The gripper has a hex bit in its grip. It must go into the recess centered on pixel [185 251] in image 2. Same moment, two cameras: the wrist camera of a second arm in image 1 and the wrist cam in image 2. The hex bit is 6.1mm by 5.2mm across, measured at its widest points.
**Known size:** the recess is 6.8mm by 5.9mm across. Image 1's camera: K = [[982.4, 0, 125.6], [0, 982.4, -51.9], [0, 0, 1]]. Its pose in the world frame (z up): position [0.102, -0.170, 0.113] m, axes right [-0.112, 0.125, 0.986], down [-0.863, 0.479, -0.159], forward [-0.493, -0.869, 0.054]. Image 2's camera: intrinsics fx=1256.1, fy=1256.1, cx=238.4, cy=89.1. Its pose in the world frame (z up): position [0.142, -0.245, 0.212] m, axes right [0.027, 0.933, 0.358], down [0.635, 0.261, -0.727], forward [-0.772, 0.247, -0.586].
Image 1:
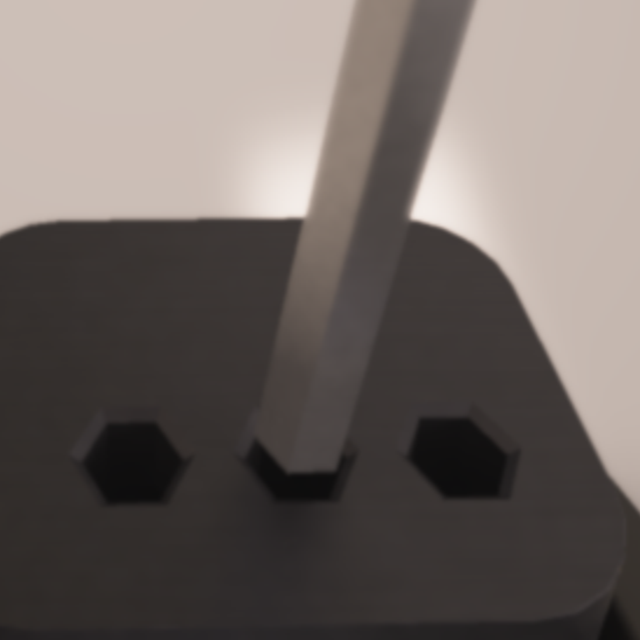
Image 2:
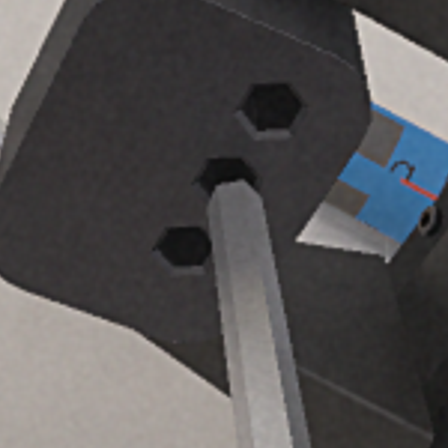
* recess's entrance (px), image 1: [132, 453]
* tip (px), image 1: [299, 436]
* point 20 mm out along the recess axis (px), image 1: [133, 214]
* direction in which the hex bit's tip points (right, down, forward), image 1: [-0.09, 0.88, 0.46]
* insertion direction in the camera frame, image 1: [0.00, 0.90, 0.43]
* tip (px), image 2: [233, 200]
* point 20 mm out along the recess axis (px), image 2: [182, 375]
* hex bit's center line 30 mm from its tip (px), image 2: [263, 384]
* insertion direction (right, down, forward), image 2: [-0.02, -0.53, 0.85]
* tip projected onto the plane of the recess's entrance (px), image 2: [233, 187]
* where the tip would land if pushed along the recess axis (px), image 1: [296, 462]
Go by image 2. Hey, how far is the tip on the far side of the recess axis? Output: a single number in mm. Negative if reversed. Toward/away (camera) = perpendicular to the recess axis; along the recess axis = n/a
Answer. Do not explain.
-9
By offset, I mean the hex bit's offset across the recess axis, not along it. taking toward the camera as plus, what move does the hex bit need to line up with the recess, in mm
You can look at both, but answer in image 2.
-9 mm
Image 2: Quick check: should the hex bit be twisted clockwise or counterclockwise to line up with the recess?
clockwise
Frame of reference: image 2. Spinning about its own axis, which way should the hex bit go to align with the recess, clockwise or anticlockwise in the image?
It should go clockwise.
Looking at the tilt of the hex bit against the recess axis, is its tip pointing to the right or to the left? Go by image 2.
left
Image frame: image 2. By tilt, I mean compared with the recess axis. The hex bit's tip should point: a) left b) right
b
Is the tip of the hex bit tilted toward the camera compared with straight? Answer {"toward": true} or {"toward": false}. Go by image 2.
{"toward": false}
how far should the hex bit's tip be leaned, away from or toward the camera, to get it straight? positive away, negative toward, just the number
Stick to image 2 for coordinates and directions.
-4°
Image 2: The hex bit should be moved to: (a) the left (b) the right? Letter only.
a
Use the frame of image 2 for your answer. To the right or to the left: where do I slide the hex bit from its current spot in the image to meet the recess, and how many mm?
To the left, 5 mm
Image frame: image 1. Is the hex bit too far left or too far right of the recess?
right
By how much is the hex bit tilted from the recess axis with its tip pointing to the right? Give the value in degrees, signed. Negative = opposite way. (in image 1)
-6
